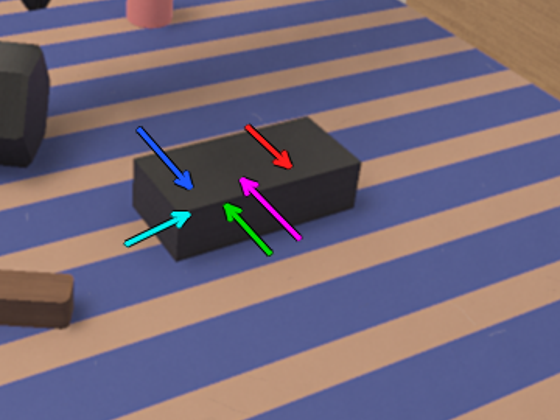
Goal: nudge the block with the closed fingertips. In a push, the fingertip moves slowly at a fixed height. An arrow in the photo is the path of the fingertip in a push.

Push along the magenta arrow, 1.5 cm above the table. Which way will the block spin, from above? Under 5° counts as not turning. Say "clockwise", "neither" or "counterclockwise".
neither
